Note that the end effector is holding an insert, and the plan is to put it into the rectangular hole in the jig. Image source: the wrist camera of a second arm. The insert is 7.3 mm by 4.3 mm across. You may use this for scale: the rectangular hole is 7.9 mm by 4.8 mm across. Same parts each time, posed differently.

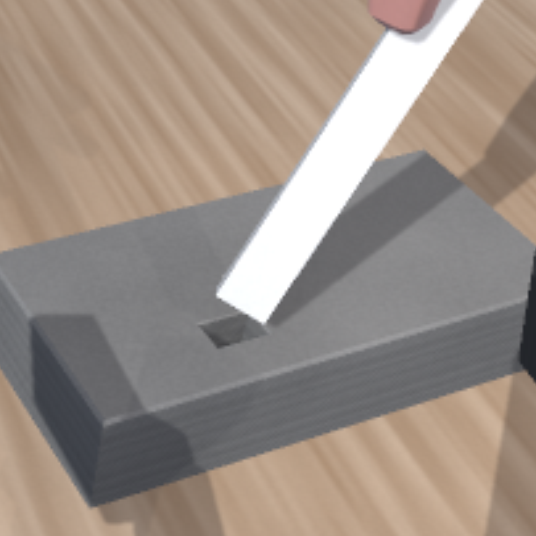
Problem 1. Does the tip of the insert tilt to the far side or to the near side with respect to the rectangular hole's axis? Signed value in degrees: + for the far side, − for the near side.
-28

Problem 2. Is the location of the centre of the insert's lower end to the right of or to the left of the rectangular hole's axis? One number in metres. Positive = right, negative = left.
0.0000

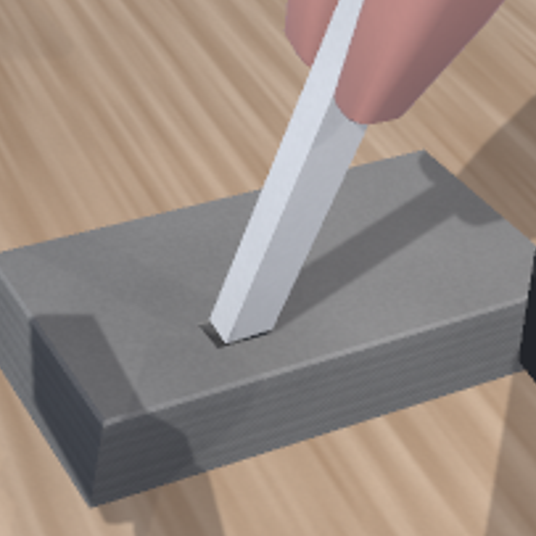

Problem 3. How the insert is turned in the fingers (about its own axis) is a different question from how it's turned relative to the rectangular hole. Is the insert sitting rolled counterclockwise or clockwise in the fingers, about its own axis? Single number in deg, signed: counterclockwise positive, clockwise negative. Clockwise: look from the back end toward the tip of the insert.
3

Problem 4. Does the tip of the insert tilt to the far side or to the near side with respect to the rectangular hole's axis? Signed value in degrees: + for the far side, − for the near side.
8

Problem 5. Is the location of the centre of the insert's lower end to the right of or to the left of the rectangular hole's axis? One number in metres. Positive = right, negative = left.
0.0007

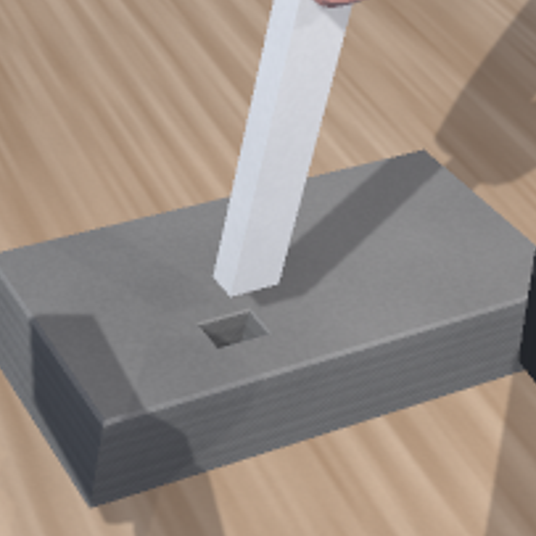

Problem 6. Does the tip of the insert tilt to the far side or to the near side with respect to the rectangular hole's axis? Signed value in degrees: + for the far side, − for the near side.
0

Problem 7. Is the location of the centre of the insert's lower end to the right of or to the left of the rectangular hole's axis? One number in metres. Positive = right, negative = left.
0.0000

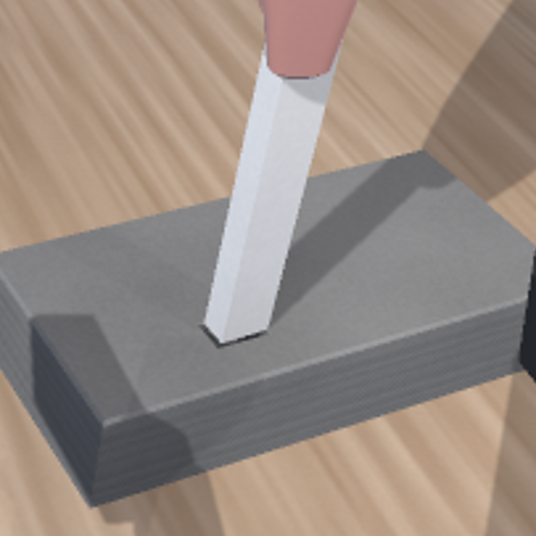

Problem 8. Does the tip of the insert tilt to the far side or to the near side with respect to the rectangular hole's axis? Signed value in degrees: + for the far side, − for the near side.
0

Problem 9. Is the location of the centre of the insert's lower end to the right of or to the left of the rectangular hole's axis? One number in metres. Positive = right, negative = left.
0.0002

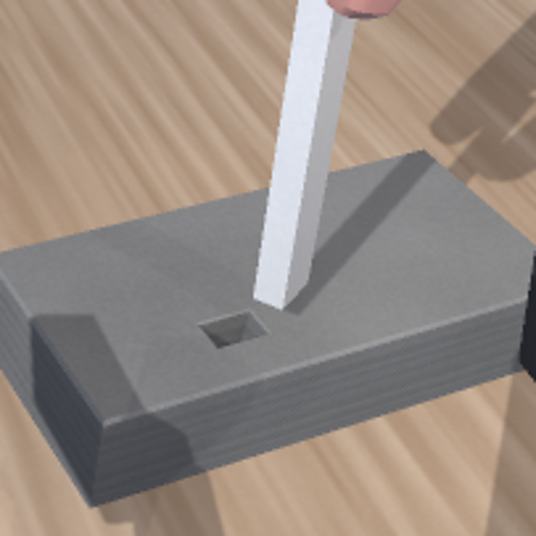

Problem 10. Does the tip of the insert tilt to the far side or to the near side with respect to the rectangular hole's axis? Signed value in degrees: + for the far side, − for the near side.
-2

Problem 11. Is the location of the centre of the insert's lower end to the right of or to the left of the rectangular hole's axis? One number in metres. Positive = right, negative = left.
0.0047

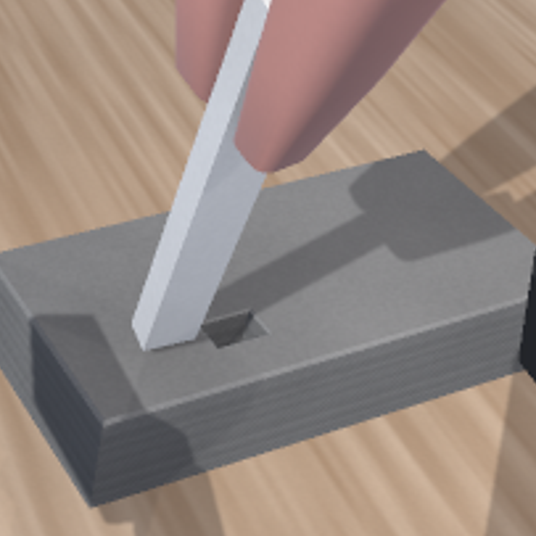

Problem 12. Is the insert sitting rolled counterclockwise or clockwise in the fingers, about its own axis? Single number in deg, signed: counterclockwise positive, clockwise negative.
-10

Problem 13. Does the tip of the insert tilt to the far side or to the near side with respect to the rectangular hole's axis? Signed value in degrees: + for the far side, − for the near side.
15

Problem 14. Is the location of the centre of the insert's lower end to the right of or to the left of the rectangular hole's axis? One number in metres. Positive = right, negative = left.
-0.0090

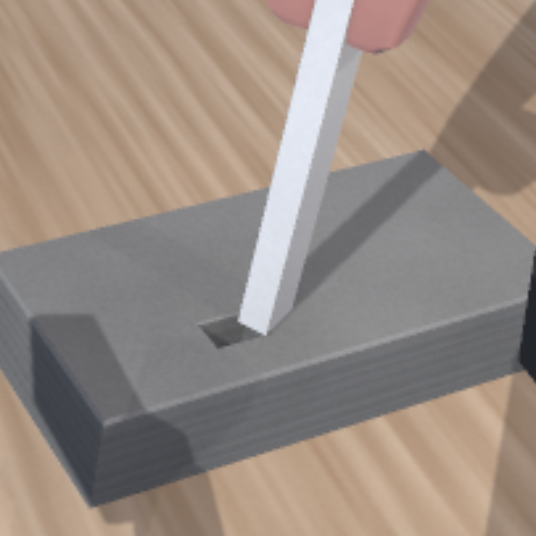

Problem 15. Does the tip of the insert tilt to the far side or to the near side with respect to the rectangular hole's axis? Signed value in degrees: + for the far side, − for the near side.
-2

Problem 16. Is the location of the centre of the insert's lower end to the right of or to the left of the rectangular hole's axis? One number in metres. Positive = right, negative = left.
0.0036

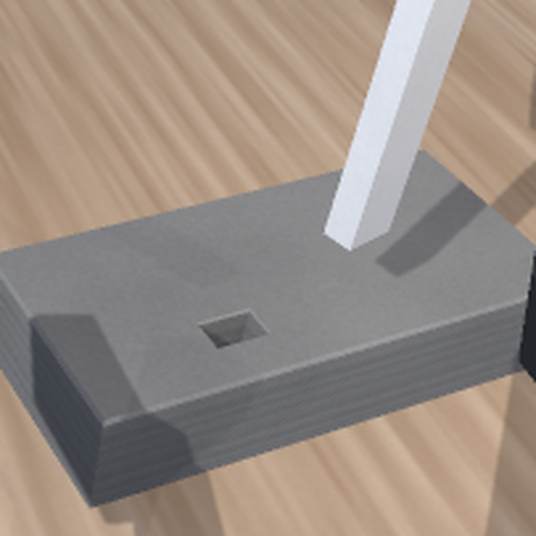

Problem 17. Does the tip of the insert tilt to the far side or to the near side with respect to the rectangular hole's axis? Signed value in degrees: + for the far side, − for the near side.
-1

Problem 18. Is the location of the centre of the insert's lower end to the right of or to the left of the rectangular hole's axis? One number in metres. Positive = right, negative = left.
0.0117
